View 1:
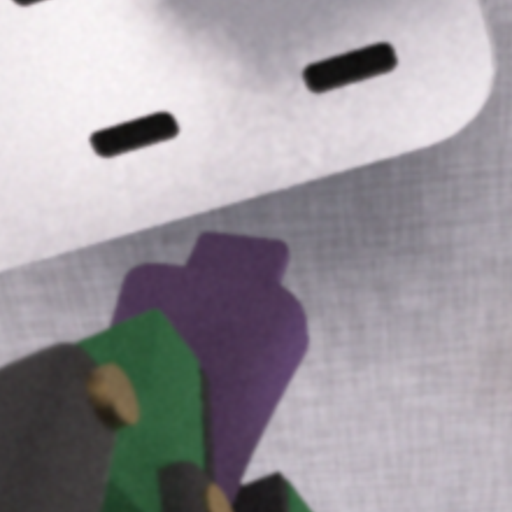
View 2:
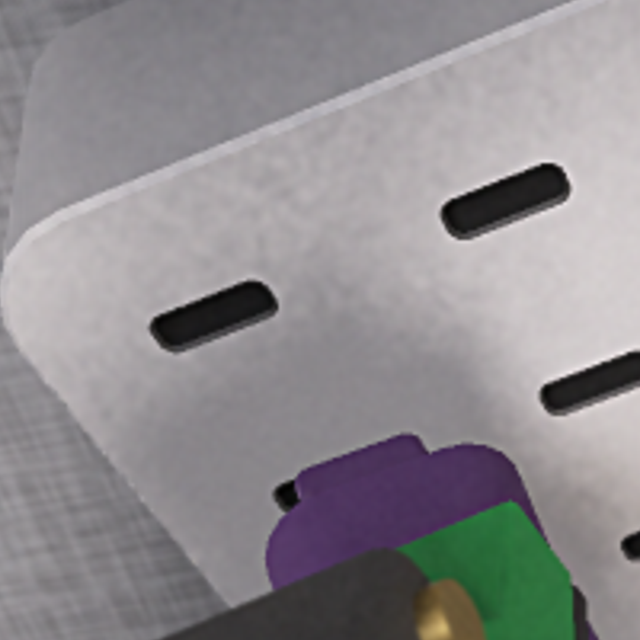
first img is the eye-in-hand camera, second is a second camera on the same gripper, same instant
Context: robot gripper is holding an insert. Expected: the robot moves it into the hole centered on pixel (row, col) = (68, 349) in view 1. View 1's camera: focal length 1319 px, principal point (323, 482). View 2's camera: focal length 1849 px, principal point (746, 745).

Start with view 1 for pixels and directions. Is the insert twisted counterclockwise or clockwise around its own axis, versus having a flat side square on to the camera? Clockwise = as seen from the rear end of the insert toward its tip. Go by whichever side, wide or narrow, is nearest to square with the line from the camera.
counterclockwise
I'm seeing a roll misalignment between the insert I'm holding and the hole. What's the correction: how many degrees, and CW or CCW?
14° CCW
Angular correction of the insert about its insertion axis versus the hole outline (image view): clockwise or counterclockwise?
counterclockwise
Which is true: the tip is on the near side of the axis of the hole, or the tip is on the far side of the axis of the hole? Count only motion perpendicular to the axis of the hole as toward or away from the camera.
far side
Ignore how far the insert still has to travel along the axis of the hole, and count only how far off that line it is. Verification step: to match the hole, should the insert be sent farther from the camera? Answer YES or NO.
NO
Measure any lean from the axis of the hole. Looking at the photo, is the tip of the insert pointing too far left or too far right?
It's pointing too far right.
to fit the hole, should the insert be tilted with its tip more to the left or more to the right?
left
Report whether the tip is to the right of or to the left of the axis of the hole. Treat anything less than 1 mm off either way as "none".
left
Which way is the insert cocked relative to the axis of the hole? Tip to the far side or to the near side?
near side
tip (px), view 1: (245, 245)
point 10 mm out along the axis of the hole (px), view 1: (353, 113)
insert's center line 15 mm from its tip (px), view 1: (205, 340)
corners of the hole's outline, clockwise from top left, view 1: (302, 69), (388, 42), (396, 67), (312, 93)
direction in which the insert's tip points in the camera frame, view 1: [0.25, -0.78, 0.57]
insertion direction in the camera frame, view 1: [-0.03, -0.75, 0.66]
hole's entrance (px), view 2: (213, 317)
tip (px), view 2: (358, 466)
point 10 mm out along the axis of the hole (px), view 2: (212, 384)
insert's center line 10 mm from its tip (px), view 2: (396, 533)
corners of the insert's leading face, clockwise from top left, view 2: (292, 472), (413, 429), (422, 460), (303, 503)
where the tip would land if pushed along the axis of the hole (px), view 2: (347, 259)
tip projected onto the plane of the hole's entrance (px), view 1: (247, 103)
